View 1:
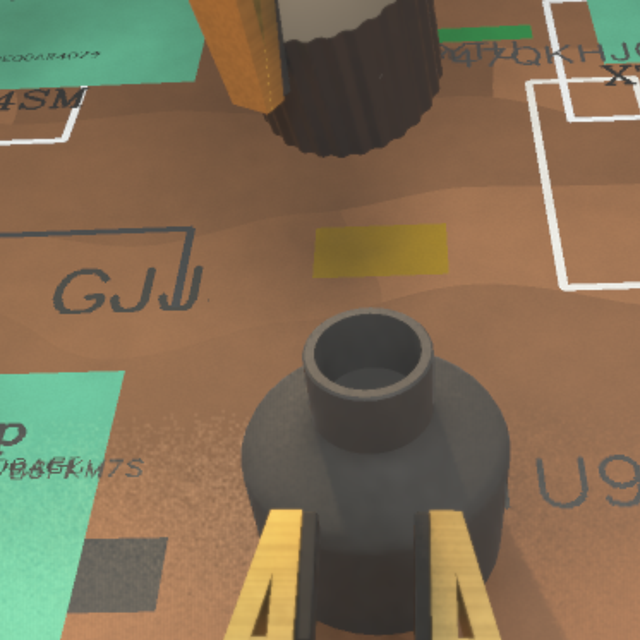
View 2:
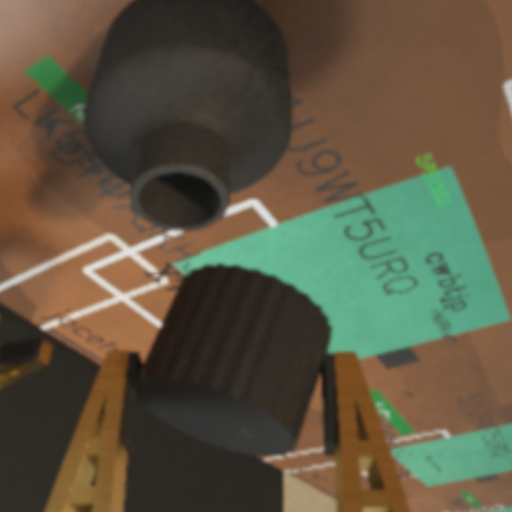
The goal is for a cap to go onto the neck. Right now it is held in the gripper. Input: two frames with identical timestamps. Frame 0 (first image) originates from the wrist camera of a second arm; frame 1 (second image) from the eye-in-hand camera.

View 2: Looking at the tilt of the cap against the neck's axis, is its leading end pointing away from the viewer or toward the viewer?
Toward
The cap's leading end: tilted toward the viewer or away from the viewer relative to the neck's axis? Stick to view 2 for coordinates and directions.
Toward
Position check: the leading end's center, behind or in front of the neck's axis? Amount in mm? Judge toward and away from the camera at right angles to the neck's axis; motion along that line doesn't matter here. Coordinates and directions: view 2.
12.9 mm in front
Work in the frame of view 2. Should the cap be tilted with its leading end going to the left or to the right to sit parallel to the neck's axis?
Left
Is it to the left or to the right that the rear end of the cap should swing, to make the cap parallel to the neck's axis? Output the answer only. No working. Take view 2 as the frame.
Right
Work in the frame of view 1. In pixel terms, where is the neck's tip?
[367, 350]
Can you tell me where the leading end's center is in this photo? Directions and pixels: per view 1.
[349, 80]
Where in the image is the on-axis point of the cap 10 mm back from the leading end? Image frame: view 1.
[336, 29]
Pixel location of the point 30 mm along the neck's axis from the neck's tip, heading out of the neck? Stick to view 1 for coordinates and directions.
[356, 207]
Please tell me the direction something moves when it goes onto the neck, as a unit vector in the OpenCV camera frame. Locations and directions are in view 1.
[0.05, 0.58, 0.81]
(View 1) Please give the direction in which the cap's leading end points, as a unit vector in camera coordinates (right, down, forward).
[0.17, 0.31, 0.93]
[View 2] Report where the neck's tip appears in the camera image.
[179, 201]
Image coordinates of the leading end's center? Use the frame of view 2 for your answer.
[254, 313]
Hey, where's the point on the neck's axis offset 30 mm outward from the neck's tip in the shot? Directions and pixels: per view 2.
[169, 308]
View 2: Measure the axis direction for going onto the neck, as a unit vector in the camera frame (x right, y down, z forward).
[0.02, -0.88, 0.47]
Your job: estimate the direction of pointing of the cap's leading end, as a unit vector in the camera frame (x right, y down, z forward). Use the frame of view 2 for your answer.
[0.33, -0.85, 0.41]
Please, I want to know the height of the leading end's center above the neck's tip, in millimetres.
38.4
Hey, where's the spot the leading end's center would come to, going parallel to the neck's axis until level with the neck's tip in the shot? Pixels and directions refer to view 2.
[255, 166]
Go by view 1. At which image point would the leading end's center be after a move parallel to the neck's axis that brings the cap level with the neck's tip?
[364, 273]
